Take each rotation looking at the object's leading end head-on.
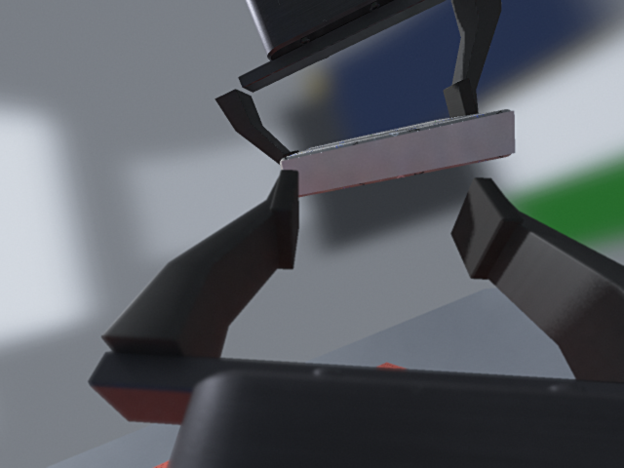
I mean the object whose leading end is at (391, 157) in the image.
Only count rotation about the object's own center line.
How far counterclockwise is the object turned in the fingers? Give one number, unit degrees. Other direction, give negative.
-9.6
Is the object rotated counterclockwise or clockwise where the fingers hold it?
Clockwise
